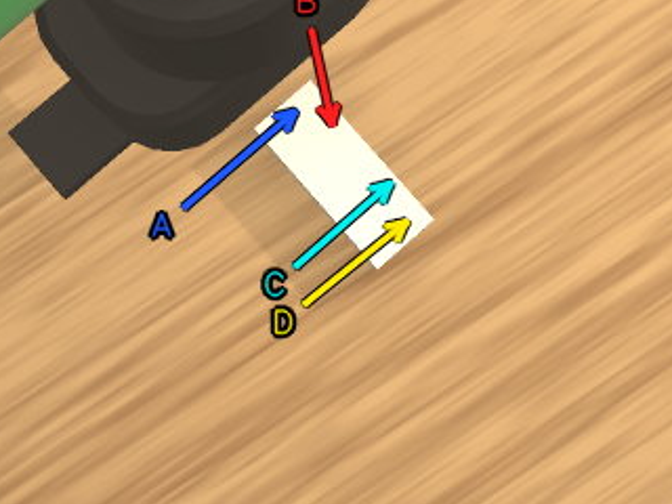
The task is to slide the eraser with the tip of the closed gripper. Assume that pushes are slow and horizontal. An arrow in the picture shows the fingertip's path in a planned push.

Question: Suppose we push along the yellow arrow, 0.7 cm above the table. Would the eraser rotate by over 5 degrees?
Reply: Yes.
